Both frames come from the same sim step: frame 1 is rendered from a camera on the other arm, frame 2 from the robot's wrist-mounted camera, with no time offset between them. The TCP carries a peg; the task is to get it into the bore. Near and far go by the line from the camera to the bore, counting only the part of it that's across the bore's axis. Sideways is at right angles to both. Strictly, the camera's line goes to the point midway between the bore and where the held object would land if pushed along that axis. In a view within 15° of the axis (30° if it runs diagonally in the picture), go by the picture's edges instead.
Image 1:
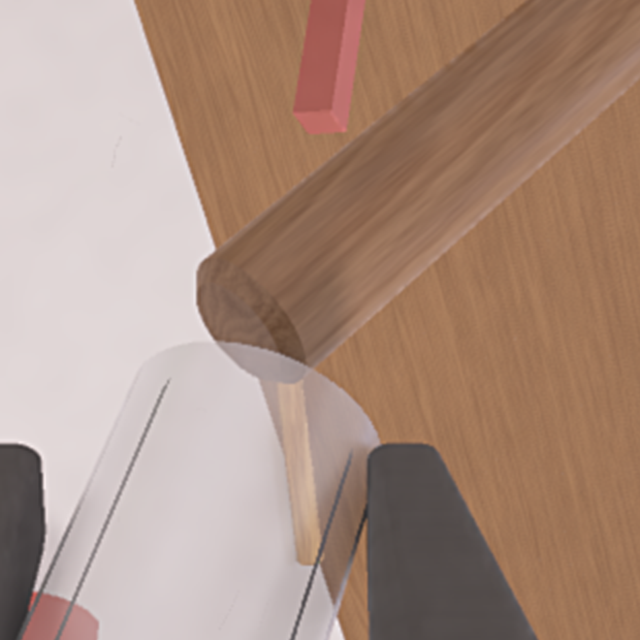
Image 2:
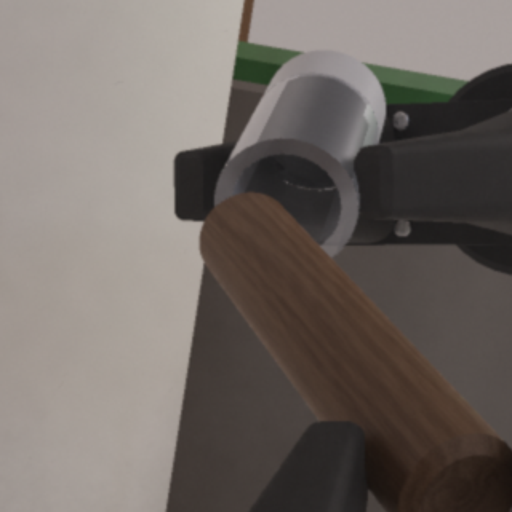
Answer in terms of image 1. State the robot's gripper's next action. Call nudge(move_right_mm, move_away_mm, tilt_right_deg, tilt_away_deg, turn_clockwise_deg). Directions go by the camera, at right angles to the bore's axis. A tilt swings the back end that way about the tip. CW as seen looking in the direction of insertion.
nudge(5.7, -2.4, -26, 10, 0)
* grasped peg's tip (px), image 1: x=237, y=331
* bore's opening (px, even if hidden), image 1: x=254, y=430
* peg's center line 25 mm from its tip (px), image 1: x=382, y=209
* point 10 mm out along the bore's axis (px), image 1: x=280, y=360
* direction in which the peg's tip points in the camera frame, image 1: [-0.67, 0.51, -0.53]
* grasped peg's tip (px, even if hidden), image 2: x=242, y=233
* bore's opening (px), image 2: x=286, y=205
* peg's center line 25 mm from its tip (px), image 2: x=284, y=283
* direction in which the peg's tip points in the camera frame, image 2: [-0.46, -0.25, 0.85]
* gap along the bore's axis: 13 mm
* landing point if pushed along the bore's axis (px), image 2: x=255, y=205
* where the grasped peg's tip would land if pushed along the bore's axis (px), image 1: x=200, y=423

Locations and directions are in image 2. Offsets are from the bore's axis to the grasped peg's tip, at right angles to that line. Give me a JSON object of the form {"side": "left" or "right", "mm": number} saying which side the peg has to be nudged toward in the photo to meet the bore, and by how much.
{"side": "right", "mm": 6}

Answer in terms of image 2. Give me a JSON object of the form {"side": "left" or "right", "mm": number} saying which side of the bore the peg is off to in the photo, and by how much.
{"side": "left", "mm": 6}

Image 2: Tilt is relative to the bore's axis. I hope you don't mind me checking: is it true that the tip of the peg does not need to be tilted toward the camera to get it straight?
No

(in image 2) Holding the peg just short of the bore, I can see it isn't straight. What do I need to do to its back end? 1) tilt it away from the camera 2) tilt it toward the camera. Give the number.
1

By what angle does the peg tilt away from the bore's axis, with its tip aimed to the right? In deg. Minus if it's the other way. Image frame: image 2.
-24.2

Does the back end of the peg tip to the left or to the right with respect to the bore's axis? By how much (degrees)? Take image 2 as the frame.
right, 24.2°
